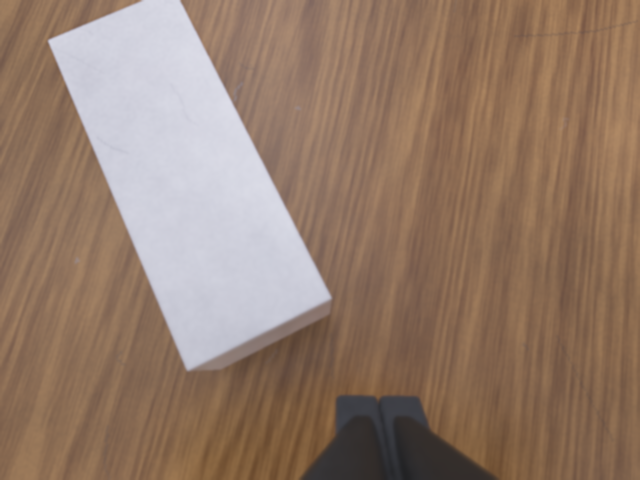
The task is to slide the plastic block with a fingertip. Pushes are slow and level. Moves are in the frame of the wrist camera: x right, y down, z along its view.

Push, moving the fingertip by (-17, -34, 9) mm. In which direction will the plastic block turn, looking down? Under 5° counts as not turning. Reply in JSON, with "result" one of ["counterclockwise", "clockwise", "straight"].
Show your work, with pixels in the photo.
The push goes from (377, 418) to (290, 236).
In the photo, it goes mostly up.
The center of mass is at (197, 185).
The push's line passes right of the center of mass.
Pushing up, right of the center of mass, turns it counterclockwise.
Answer: {"result": "counterclockwise"}
